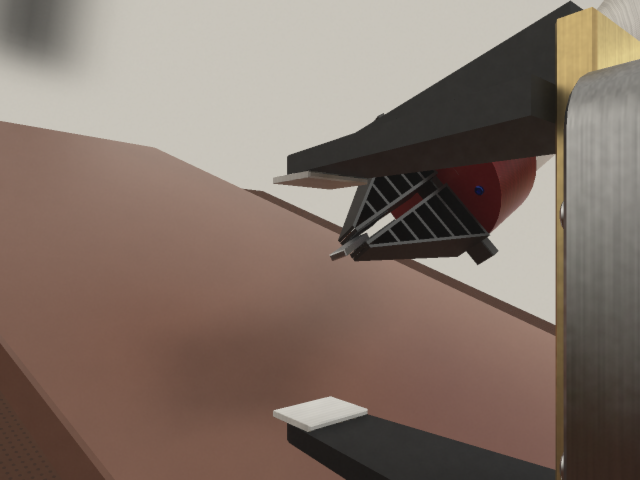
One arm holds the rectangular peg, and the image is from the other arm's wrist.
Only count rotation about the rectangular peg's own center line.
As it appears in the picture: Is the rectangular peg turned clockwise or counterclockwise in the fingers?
Clockwise
